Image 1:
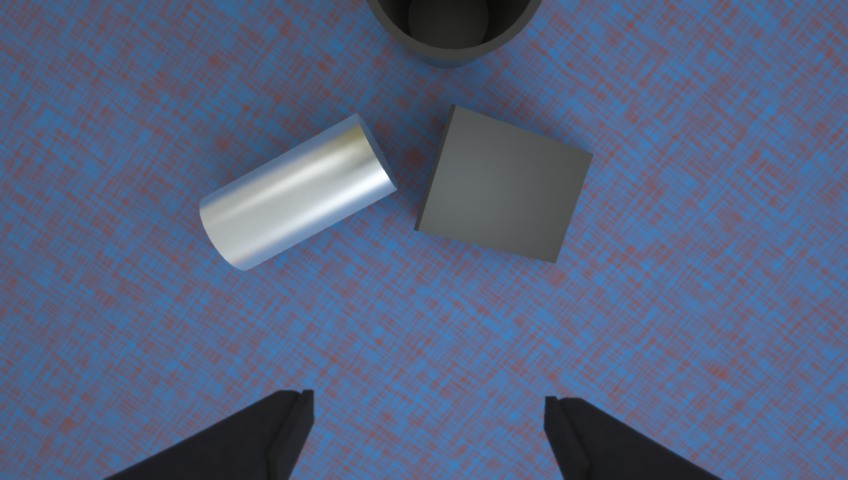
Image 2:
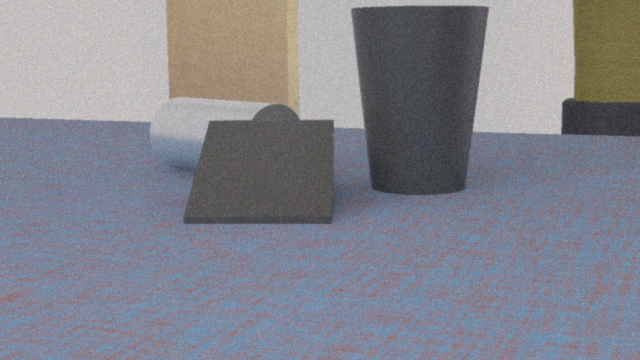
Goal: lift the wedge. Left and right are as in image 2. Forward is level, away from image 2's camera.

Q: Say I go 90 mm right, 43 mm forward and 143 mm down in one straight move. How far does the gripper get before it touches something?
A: About 144 mm
